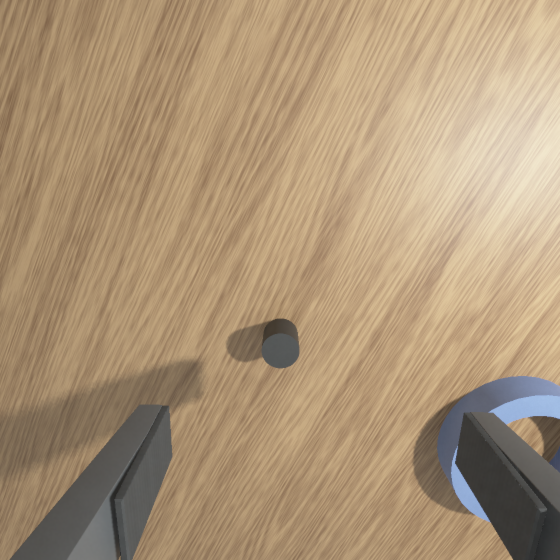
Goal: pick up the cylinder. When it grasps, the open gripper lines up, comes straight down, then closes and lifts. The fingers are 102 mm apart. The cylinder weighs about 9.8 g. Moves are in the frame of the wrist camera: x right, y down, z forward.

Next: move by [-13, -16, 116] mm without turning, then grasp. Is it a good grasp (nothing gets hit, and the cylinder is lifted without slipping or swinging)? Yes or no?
Yes
